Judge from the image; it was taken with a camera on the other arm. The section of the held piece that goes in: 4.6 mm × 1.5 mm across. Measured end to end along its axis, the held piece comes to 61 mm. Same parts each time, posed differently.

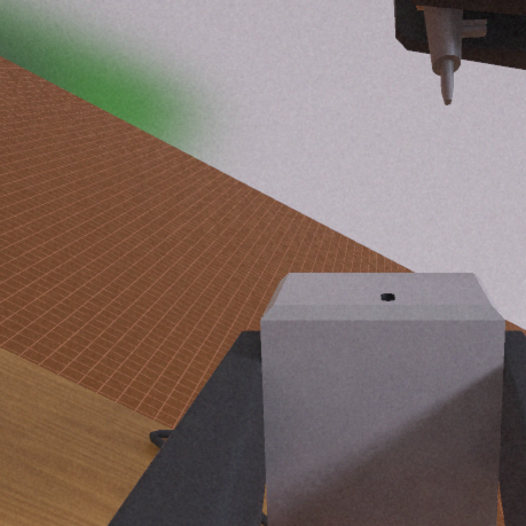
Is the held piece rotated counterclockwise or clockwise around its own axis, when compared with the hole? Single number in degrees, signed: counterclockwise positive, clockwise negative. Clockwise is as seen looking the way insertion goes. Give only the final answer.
+1
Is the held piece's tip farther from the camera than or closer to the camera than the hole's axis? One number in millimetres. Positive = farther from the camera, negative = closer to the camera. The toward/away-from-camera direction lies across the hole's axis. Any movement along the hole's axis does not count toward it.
+0.5
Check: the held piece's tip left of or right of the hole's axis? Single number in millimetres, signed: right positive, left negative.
+8.3

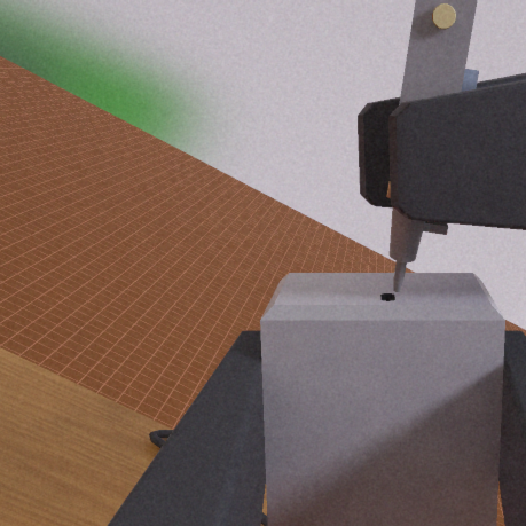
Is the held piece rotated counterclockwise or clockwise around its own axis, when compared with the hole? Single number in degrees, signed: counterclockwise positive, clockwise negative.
-2
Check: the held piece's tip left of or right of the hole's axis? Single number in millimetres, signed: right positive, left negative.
+1.3

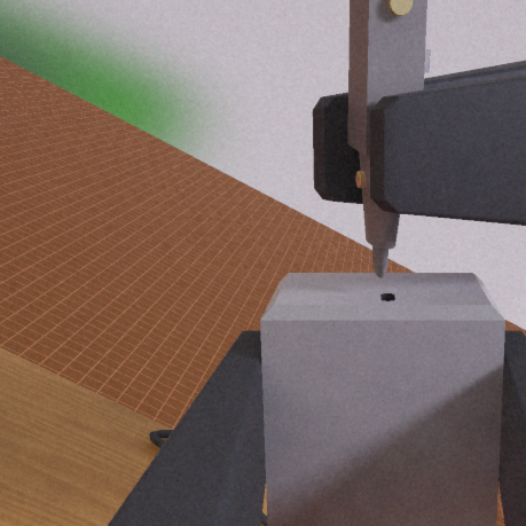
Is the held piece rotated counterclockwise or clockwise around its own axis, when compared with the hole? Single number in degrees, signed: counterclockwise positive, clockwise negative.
+15
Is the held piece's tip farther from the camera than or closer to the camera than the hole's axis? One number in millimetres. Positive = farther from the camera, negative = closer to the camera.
+2.2
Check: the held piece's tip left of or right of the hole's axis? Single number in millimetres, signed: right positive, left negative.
-1.3

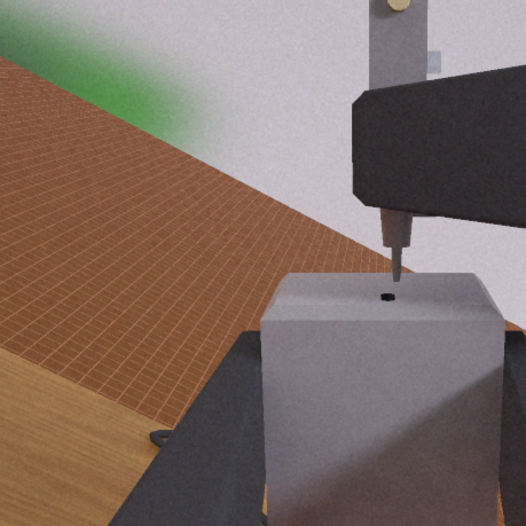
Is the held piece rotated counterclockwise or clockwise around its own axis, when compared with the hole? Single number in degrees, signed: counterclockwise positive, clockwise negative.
0
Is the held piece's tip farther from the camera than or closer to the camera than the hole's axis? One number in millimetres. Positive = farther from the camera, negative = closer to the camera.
-0.4
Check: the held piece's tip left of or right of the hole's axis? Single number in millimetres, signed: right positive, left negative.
+1.2
